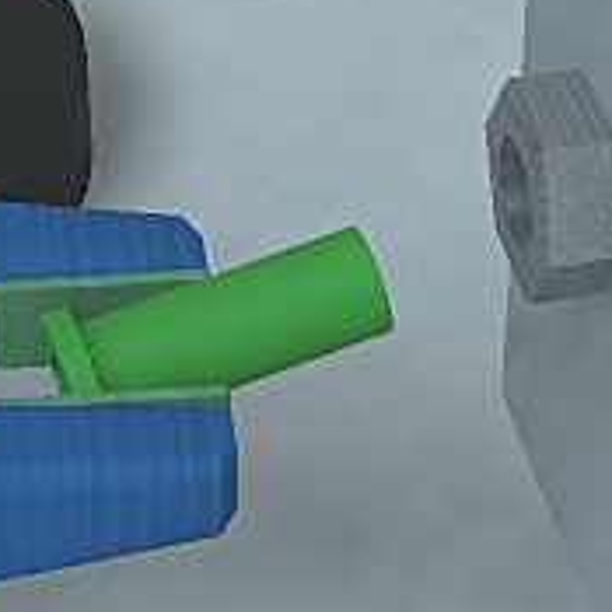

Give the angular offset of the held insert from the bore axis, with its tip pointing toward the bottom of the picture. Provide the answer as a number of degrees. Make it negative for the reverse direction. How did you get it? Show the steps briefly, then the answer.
Tip at (371, 278)
20 mm back along its center line: (114, 371)
If it were straight, that would be at (102, 321)
The difference has a component of 51.3 px toward the bottom of the picture
At about 13.86 px/mm, that's 51.3 / 13.86 = 3.7 mm
Its rear end leans asin(3.7 / 20) = 11° that way, so its tip points toward the top of the picture
Answer: -11
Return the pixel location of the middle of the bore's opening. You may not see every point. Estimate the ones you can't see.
(514, 193)
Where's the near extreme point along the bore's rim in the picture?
(529, 190)
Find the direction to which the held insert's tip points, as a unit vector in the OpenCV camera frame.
[0.93, -0.34, 0.14]
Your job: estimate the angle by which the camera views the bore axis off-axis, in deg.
76 deg
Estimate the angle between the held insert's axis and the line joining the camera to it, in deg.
79 deg
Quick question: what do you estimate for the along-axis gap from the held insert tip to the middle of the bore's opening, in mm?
12.1 mm
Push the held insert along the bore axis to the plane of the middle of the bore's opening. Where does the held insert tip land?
(531, 253)
